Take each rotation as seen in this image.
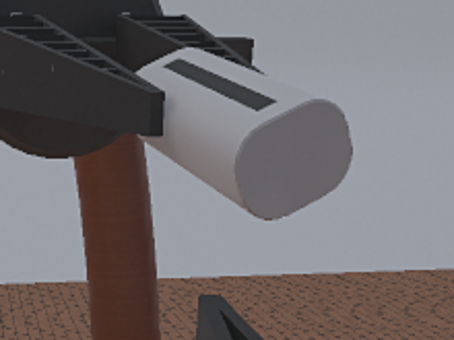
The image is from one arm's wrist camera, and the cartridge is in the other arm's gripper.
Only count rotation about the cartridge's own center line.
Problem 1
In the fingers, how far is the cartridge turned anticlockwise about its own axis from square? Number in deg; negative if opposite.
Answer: 24

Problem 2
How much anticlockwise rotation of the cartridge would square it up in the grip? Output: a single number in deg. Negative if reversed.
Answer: -24

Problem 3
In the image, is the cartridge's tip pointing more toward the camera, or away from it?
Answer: toward
